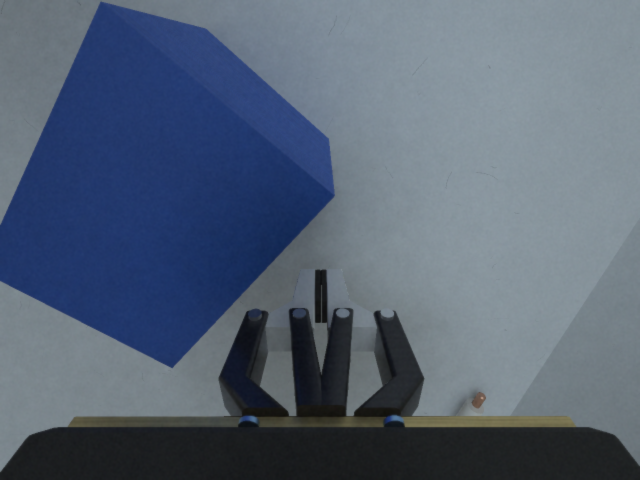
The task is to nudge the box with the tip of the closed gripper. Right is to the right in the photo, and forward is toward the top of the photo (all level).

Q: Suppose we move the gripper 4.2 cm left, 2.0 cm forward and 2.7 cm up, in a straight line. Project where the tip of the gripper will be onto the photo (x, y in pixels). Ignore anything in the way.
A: (195, 276)

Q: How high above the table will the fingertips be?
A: 5.8 cm

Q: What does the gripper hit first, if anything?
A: The box
